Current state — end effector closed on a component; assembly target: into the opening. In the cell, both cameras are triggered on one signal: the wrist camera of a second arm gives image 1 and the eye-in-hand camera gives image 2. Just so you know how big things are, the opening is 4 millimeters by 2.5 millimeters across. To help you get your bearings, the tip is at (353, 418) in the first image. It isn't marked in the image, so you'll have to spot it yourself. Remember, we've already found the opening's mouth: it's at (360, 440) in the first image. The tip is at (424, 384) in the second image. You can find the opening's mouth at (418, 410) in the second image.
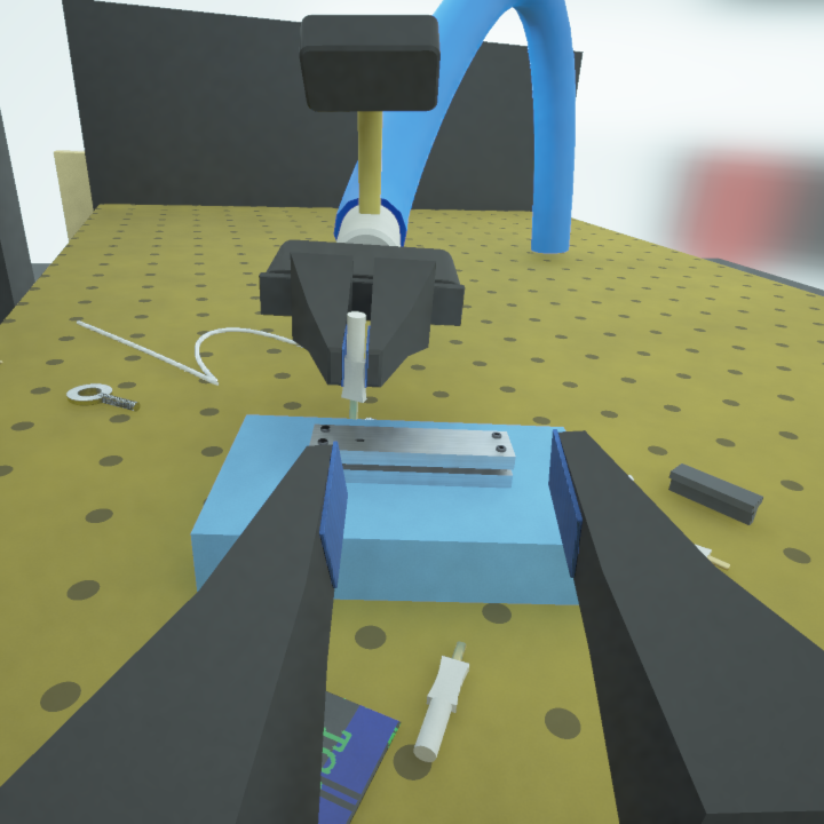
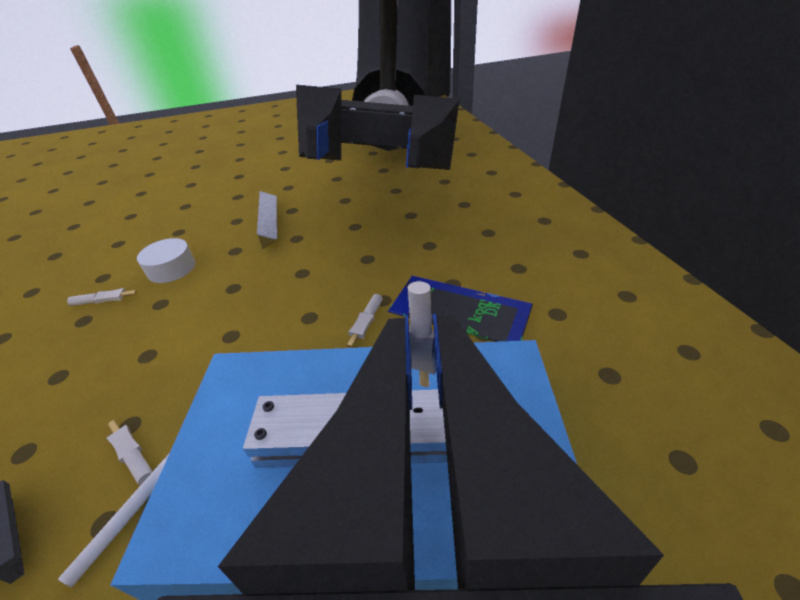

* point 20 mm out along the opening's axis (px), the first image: (361, 398)
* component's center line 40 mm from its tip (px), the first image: (356, 328)
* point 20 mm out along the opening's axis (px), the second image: (416, 379)
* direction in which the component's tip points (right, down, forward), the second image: [0.08, 0.79, 0.61]
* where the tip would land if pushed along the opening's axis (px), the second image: (425, 403)
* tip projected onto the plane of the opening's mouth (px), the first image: (352, 443)
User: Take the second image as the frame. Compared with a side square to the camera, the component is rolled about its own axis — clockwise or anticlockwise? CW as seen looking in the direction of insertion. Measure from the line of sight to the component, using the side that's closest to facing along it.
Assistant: clockwise
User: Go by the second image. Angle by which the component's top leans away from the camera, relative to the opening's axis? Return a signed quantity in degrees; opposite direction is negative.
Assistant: 4
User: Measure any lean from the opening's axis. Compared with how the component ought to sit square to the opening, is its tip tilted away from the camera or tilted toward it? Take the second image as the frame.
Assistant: Toward it
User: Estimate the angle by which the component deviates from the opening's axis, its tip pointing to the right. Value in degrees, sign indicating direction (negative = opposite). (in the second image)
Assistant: 1
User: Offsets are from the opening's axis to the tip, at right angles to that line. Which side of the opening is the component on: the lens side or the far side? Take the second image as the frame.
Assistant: the far side
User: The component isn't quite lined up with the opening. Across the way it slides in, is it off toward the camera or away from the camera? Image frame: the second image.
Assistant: away
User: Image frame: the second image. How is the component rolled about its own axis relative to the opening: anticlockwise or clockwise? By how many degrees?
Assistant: Hard to tell from this view: somewhere between 49 degrees clockwise and 20 degrees clockwise. I'd look again from closer, or from another side.
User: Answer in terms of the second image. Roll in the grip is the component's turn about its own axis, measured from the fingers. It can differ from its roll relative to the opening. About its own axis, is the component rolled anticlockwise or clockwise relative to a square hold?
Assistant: clockwise
